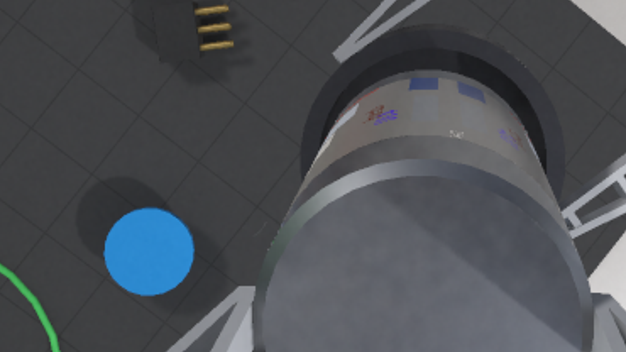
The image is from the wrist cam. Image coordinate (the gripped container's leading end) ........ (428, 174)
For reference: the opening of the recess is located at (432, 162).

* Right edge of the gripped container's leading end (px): (526, 174)
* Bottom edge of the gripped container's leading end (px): (427, 268)
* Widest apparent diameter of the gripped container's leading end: 197 px
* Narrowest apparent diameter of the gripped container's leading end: 190 px
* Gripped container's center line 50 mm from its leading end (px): (425, 241)
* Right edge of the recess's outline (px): (546, 163)
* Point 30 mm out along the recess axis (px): (431, 187)
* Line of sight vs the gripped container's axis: 15°

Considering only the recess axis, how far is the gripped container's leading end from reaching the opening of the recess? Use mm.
Can't tell exactly when looking along the axis: about 12 to 38 mm. A look from the side would settle it.
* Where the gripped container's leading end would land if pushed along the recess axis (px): (428, 160)
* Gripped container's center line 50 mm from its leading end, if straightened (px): (424, 227)

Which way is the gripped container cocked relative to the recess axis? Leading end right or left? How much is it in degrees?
0°

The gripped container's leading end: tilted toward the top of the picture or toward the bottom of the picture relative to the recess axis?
Up

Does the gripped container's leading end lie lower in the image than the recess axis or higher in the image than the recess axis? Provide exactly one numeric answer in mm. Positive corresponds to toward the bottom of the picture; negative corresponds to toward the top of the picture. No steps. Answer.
-1
